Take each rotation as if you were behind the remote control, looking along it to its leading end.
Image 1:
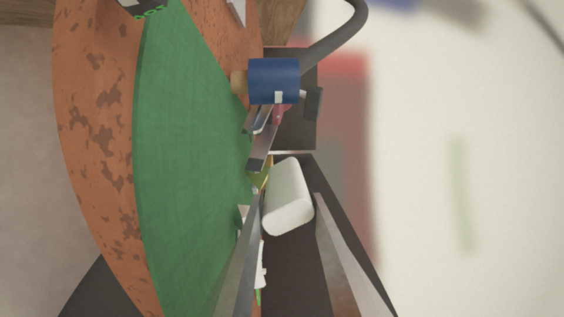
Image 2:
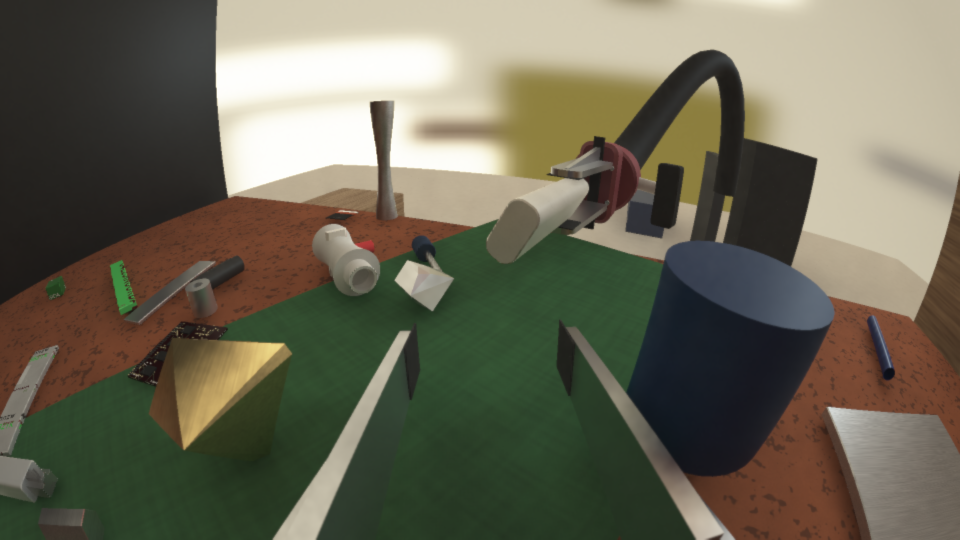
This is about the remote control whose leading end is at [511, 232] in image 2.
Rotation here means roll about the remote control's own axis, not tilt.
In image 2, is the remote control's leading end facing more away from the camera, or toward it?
toward
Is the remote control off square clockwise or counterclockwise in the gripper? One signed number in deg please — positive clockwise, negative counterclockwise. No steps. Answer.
-27
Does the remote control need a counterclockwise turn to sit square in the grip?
no
